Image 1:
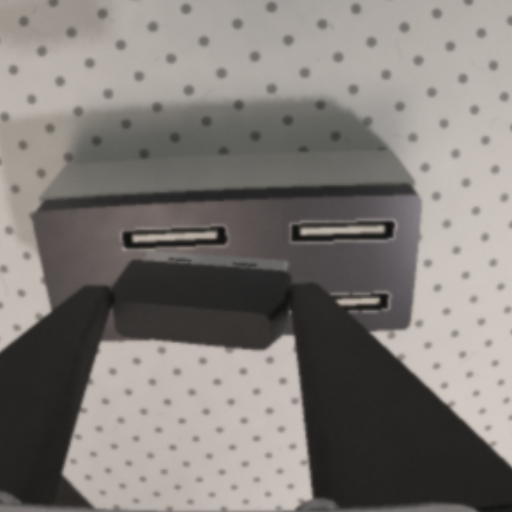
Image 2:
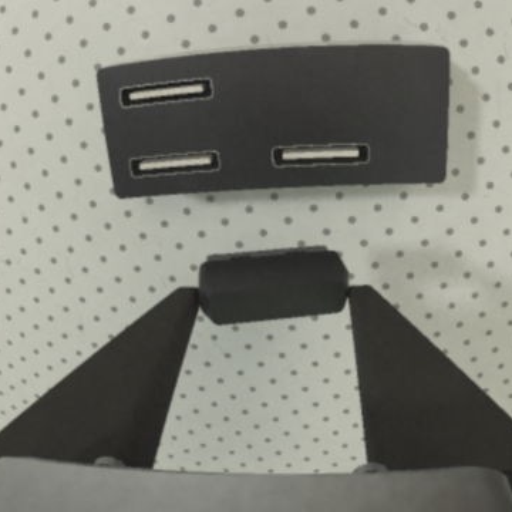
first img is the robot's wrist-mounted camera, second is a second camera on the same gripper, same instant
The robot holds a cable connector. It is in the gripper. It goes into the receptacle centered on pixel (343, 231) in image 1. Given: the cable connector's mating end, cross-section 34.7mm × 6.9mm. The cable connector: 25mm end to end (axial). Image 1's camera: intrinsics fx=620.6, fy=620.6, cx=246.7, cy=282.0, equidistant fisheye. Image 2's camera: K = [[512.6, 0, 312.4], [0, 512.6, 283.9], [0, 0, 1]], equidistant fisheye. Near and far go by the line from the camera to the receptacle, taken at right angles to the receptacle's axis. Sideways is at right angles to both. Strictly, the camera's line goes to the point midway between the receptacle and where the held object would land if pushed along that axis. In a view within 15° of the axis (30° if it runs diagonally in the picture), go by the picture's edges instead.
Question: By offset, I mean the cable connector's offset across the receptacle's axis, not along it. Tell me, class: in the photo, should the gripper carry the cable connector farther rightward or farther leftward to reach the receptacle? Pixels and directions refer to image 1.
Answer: It should carry it farther rightward.
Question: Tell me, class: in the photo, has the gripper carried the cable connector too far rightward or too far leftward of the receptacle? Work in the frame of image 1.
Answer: It has carried it too far leftward.
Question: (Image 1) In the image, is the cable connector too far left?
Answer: Yes
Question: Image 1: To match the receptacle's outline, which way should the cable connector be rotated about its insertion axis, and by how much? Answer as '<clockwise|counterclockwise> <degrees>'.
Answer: counterclockwise 2
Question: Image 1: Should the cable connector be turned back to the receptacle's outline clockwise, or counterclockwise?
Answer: counterclockwise
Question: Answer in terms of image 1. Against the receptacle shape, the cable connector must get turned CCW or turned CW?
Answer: CCW
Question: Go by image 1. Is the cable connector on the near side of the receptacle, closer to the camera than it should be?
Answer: Yes
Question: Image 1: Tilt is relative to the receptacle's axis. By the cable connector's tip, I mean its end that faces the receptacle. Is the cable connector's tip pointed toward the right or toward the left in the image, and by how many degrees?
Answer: Toward the right, 10°
